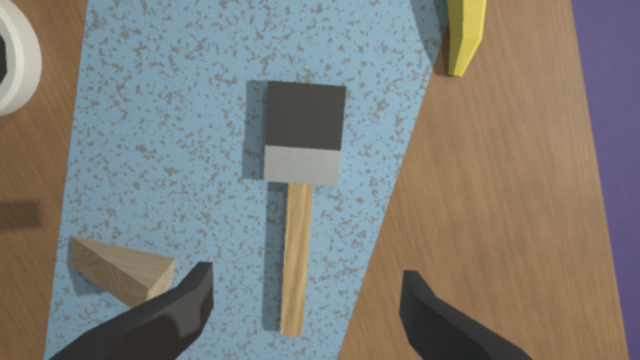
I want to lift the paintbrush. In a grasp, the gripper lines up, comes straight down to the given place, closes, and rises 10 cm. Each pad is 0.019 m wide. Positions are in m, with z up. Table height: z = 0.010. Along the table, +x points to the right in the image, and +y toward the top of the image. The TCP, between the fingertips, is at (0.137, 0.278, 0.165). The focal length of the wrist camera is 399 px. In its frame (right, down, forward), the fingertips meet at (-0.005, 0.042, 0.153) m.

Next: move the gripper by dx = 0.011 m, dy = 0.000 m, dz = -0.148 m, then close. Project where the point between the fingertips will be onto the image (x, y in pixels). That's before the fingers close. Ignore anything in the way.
(326, 186)

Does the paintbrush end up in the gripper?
No.

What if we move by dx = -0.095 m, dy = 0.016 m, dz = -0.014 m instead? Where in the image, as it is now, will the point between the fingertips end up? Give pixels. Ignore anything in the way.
(73, 236)

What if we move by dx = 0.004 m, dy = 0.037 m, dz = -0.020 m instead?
(318, 182)

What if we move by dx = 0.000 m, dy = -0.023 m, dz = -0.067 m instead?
(310, 264)

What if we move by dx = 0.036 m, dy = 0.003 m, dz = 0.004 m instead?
(403, 286)

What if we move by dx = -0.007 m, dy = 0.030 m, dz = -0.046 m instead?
(294, 182)

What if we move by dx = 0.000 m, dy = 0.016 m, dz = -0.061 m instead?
(310, 201)

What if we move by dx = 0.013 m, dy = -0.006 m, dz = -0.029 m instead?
(338, 268)

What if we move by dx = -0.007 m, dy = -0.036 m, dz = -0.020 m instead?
(293, 337)
